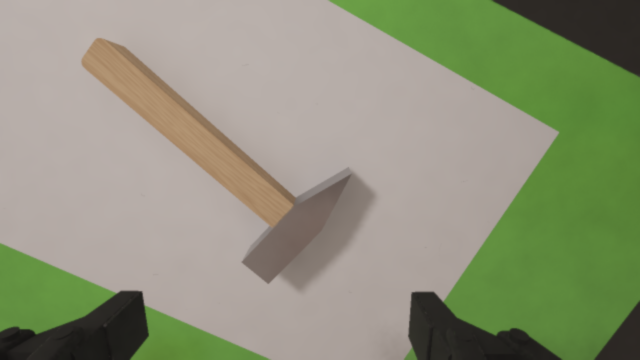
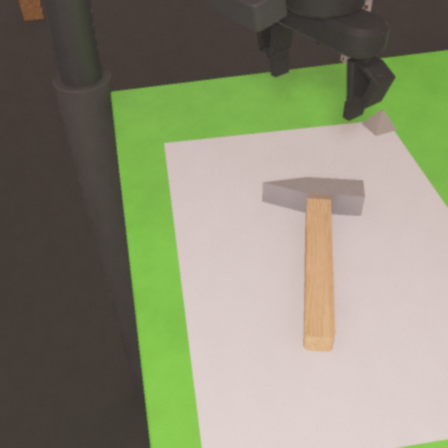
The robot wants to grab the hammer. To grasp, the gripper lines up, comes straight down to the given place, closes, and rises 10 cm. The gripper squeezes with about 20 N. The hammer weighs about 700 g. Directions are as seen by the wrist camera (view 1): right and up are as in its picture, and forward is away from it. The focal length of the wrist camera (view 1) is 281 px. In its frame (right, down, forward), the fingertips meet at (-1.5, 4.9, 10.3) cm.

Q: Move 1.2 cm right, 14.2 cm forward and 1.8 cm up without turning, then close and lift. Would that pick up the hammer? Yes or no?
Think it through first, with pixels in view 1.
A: Open fingertips: (260, 215) and (371, 215)
Their height above the table: 1.0 cm
Way in: a finger hits the hammer at (256, 209).
Answer: No

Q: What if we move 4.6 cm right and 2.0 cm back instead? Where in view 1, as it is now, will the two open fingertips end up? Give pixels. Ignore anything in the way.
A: (261, 346) and (589, 347)

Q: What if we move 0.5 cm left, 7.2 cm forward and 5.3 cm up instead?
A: (210, 173) and (364, 173)
